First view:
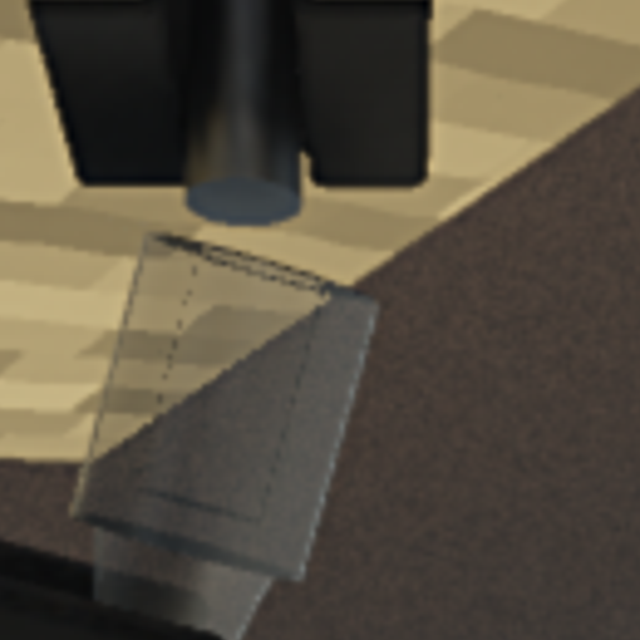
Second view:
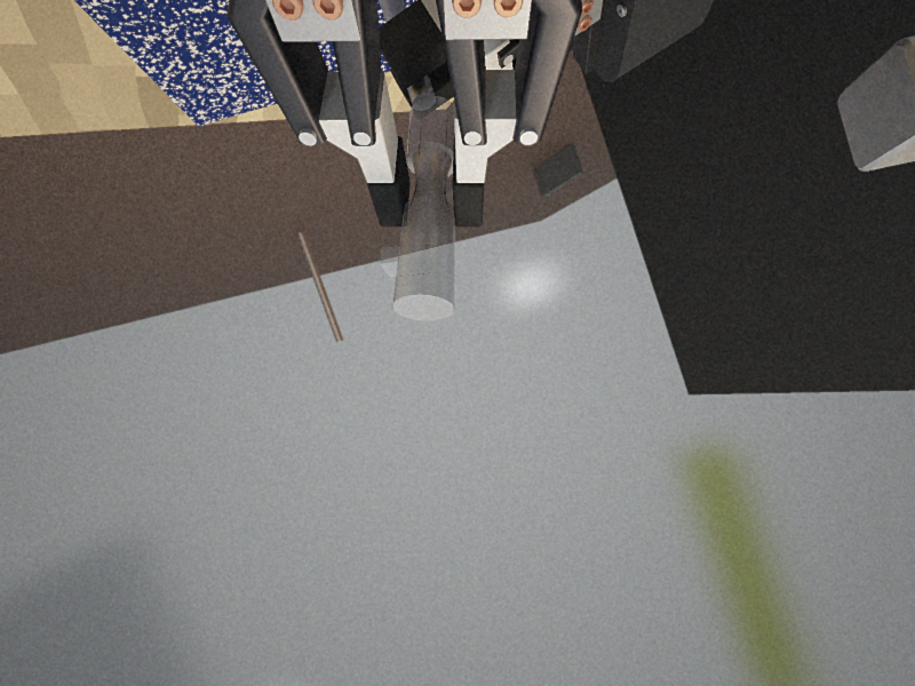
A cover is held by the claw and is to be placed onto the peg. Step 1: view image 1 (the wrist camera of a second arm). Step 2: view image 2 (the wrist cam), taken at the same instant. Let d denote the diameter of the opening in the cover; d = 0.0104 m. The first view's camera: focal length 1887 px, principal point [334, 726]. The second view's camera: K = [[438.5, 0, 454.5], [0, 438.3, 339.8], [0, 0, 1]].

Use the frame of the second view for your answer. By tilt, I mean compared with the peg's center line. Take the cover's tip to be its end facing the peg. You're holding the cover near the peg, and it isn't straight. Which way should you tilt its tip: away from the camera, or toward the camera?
toward

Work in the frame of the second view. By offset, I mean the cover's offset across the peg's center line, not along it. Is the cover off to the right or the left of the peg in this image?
The right

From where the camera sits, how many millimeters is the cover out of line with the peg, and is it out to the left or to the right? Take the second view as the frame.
2 mm, to the right

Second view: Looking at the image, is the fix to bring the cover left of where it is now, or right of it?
The fix is to bring it left.

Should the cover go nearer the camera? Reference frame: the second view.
Yes

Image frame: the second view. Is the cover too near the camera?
No

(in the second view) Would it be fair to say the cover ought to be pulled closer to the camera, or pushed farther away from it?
pulled

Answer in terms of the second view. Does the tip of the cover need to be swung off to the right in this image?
No.

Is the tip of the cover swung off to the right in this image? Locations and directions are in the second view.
Yes.

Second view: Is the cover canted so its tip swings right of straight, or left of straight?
Right
